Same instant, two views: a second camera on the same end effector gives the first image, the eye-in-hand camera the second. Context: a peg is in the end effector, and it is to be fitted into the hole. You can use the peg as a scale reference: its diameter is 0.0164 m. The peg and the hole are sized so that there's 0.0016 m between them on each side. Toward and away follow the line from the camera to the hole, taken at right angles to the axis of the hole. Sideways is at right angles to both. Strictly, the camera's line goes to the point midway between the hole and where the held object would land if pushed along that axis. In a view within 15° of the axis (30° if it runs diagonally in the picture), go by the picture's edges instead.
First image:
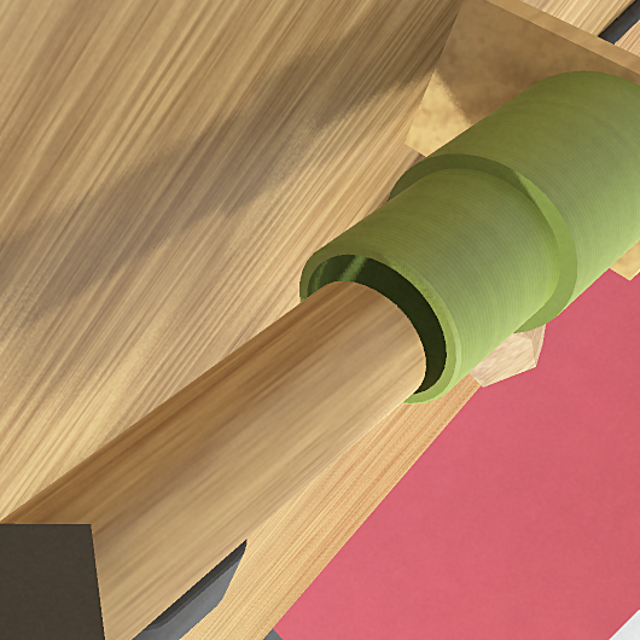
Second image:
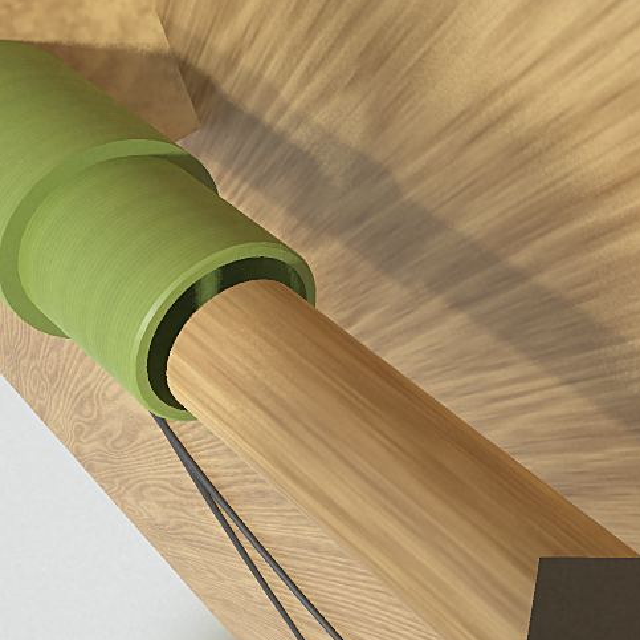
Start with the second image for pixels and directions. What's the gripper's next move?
It's lined up and straight, so guide it straight in.
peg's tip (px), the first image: [374, 332]
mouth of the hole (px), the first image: [372, 325]
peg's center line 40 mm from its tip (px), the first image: [137, 521]
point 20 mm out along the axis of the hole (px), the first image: [263, 411]
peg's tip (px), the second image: [226, 336]
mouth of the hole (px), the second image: [232, 335]
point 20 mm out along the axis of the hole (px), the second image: [352, 433]
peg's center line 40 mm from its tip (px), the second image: [488, 553]
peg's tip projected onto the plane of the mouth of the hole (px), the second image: [225, 335]
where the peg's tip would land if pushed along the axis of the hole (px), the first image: [375, 332]
